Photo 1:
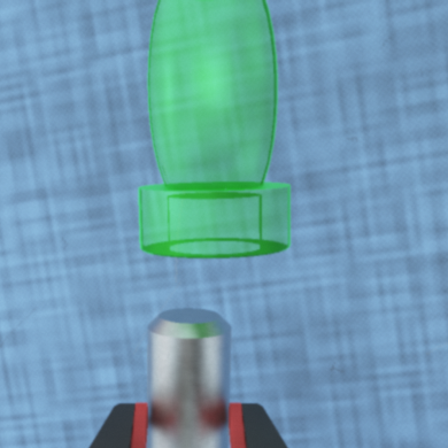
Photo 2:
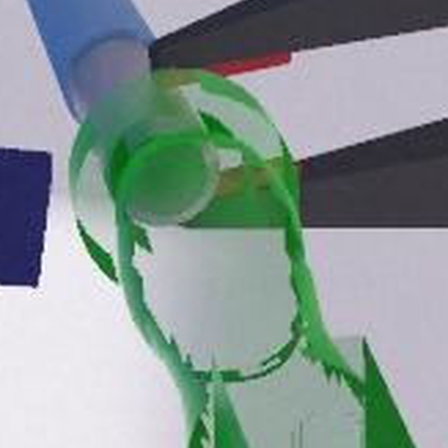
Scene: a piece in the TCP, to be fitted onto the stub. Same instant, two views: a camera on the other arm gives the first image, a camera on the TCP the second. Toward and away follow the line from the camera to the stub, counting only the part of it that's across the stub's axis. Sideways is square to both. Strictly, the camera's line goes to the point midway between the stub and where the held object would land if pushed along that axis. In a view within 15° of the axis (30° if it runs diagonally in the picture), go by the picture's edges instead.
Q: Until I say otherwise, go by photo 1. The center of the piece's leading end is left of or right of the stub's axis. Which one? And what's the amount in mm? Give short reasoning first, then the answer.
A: Leading end at (215, 247), stub at (189, 315)
Gap along the axis ≈ 12.2 mm
Pushed straight on, it lands at (213, 315)
Its miss has a component of 24.1 px right
Scale that way ≈ 5.72 px/mm
Offset = 24.1 / 5.72 = 4.2 mm
Final answer: right, 4.2 mm
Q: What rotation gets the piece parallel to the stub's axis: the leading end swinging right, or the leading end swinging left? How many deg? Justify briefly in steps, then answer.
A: Leading end at (215, 247)
30 mm back along its center line: (212, 67)
If it were straight, that would be at (218, 66)
The difference has a component of 5.8 px left
At about 6.09 px/mm, that's 5.8 / 6.09 = 1.0 mm
Its back end leans asin(1.0 / 30) = 2° that way, so its leading end points right
Final answer: left, 2 degrees
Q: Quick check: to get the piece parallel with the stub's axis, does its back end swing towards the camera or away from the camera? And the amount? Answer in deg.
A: towards, 1 degree
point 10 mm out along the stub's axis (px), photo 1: (190, 259)
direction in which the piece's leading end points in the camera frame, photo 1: [0.02, 0.98, 0.18]
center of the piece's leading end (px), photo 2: (176, 171)
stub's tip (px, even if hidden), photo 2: (165, 176)
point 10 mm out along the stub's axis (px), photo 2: (177, 199)
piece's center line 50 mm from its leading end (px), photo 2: (244, 340)
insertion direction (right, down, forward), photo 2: [-0.22, -0.30, 0.93]
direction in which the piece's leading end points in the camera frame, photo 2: [-0.19, -0.34, 0.92]
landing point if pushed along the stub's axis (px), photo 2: (162, 144)
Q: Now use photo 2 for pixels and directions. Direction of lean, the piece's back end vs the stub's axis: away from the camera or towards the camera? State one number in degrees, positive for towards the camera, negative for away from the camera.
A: -1
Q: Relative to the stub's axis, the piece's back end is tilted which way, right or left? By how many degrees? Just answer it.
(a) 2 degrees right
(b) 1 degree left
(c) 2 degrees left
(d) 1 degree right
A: c
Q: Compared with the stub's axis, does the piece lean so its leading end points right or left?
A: right
